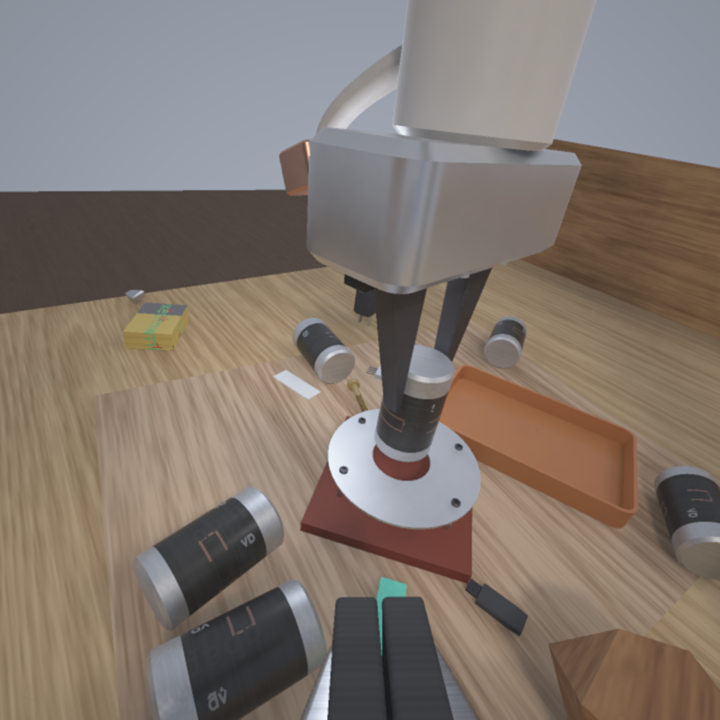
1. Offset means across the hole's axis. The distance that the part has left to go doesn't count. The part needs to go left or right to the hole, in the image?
Right
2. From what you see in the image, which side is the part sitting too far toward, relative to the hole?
The left
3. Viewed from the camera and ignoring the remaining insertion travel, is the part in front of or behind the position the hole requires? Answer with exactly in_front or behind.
behind
